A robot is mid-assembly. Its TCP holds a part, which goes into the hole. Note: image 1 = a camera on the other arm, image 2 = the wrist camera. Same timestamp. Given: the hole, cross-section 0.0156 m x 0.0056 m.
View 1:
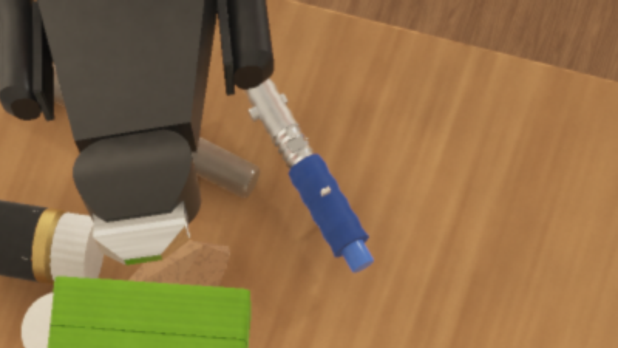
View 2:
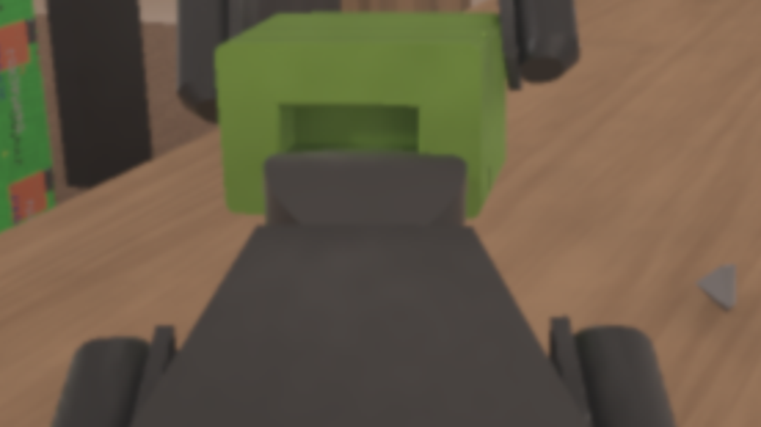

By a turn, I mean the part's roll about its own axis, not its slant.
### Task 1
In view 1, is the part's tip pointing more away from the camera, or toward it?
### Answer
toward
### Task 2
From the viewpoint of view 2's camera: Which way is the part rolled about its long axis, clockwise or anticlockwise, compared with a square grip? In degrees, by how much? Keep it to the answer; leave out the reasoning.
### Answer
clockwise, 2°
